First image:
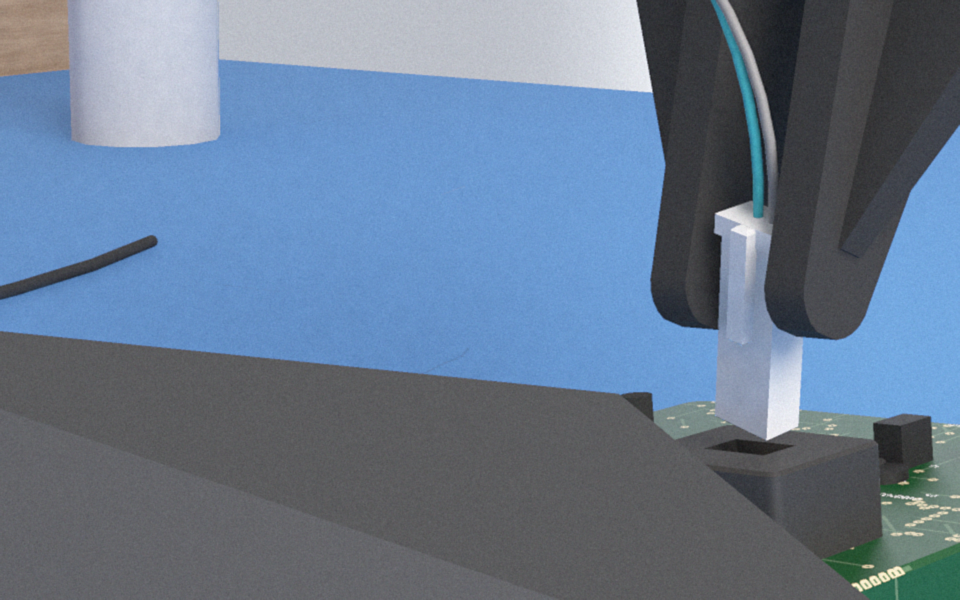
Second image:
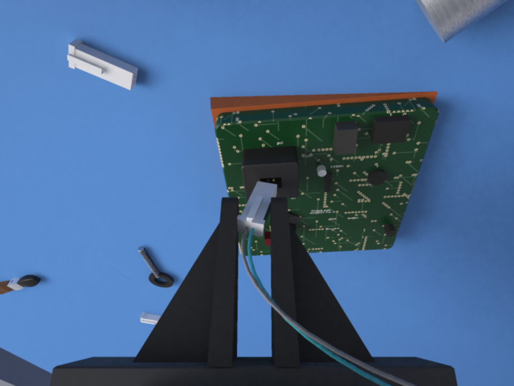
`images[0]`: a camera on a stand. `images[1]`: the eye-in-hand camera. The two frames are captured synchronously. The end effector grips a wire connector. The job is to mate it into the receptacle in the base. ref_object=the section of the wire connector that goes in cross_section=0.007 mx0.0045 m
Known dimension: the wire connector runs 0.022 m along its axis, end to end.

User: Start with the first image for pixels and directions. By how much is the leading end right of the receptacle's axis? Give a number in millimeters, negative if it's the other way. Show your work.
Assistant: Leading end at (756,423), receptacle at (749,447)
Gap along the axis ≈ 2.6 mm
Pushed straight in, it lands at (757,449)
Its miss has a component of 7.9 px right
Scale that way ≈ 10.11 px/mm
Offset = 7.9 / 10.11 = 0.8 mm
Final answer: 0.8
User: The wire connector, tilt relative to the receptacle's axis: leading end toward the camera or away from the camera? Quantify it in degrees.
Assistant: Away, 17 degrees
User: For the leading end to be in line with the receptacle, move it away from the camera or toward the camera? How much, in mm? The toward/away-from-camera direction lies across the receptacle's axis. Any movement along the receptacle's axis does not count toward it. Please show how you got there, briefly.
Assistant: The first image: leading end at (756,423), receptacle at (749,447)
The second image: leading end at (267,187), receptacle at (271,183)
Let g be the gap along the axis, d the offset away from the first image's camera, and s the offset to the right in the first image
s ≈ 0.8 mm
In the first image it looks 2.3 mm out along the axis: 0.98 g + 0.2 d = 2.3
In the second image it looks -1.4 mm across the axis (right is positive): 0.65 d - 0.76 s = -1.4
Solving: g = 2.6 mm, d = -1.2 mm
Final answer: Away, 1.2 mm
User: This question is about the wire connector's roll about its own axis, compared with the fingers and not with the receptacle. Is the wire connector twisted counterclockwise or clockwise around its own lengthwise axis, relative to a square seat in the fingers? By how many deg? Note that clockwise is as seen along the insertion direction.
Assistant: Clockwise, 1 degree
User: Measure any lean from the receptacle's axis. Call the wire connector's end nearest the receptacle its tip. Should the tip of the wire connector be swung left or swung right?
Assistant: It should be swung right.
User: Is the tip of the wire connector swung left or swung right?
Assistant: It's swung left.
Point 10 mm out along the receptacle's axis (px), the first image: (743,348)
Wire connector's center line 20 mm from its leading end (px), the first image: (765,237)
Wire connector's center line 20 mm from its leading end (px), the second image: (251,224)
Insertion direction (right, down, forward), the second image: [0.00, -0.70, 0.71]
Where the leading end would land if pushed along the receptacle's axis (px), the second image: (267,182)
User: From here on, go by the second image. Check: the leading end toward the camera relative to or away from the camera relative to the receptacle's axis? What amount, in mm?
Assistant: Toward, 0.4 mm
